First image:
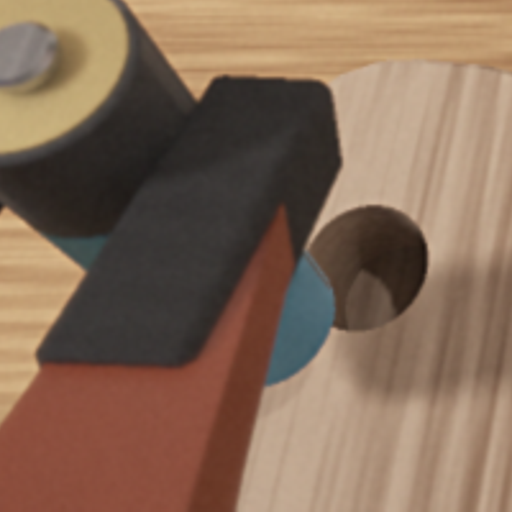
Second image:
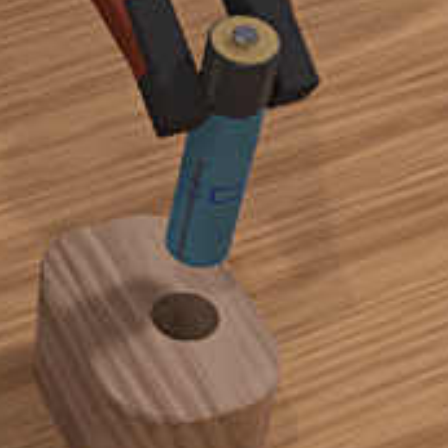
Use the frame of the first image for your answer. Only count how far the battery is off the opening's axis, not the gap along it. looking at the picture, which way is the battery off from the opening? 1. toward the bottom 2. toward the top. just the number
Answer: 1
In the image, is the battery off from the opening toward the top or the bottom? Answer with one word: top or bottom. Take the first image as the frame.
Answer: bottom
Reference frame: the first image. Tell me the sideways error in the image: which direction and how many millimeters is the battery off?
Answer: Left, 4.6 mm
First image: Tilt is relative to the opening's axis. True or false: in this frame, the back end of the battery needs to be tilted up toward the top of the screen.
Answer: False
